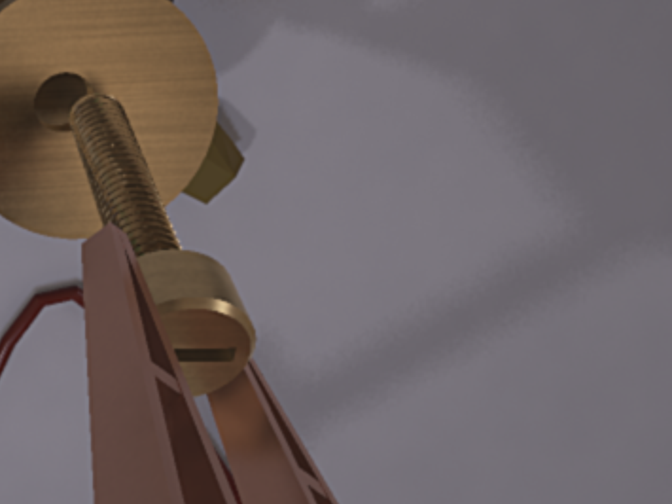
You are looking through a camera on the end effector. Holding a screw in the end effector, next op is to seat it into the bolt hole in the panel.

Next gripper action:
Tilt the screw's back end 3.9° to the right and 18.7° toward the top of the picture, pivoting on its tip. Shift the screw 4.4 mm to the left and 1.0 mm toward the top of the picture. Then push it straight in.
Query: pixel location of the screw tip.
(95, 113)
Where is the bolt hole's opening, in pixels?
(64, 102)
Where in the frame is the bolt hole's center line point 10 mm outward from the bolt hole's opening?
(80, 117)
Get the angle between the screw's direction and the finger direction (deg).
0.0°
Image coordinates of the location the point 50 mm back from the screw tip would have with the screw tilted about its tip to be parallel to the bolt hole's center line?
(216, 220)
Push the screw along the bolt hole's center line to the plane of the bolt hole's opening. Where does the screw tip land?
(87, 107)
